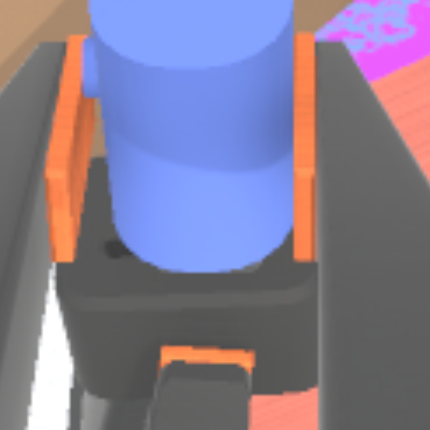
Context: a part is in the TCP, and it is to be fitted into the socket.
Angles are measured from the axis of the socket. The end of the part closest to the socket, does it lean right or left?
It leans left.
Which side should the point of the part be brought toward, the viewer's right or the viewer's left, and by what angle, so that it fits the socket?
The viewer's right, 2.8°
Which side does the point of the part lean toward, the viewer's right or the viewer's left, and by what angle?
The viewer's left, 2.8°
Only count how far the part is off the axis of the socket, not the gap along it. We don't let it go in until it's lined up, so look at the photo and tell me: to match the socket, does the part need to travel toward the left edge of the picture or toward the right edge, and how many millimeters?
Toward the left edge, 5 mm
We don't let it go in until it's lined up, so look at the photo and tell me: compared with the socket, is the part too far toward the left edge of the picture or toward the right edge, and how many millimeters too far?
Toward the right edge, 5 mm
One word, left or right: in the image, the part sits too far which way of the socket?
right
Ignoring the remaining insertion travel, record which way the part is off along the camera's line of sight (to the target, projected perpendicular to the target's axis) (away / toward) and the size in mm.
Toward, 8 mm
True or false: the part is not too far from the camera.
True
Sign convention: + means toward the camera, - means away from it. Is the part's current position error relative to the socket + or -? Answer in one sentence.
The error is +.
